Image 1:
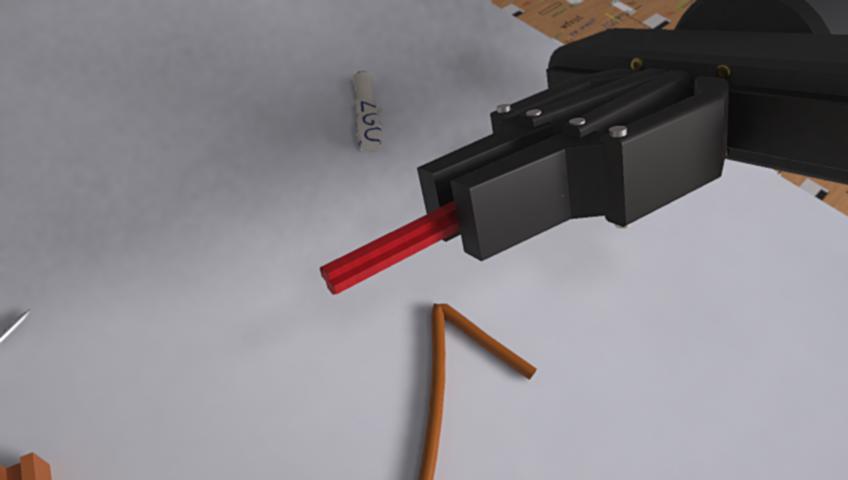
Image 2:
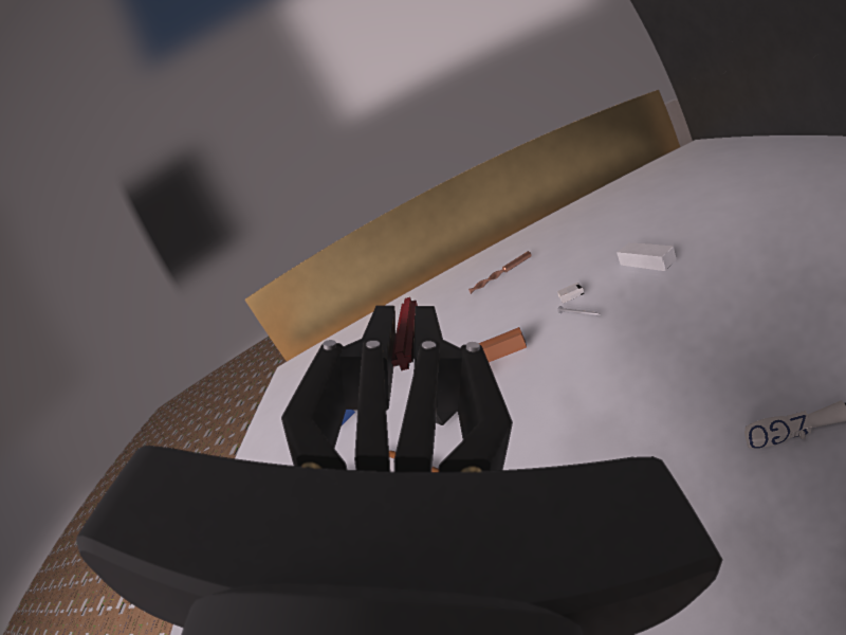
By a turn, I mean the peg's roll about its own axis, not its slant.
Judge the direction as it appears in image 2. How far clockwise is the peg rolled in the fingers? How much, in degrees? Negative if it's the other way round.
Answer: -17
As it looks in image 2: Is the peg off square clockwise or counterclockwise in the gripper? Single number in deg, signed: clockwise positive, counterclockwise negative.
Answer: -17
